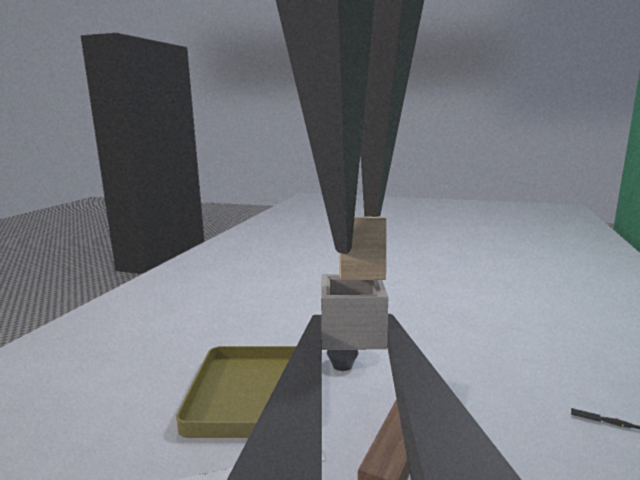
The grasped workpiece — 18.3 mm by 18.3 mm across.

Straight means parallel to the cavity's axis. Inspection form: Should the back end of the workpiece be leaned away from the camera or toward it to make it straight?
The back end should be leaned 12° toward the camera.
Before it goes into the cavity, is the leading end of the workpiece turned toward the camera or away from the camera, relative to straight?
toward
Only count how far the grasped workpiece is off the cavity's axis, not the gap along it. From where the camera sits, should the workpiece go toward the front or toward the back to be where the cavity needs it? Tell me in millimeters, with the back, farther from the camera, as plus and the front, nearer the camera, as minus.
+2.3 mm
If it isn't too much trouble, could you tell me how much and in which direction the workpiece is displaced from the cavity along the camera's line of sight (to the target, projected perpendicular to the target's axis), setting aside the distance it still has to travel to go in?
2.3 mm toward the camera
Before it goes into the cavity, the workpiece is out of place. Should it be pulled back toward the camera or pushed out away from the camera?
Pushed out
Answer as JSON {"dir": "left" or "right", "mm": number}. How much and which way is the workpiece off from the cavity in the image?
{"dir": "right", "mm": 3.7}
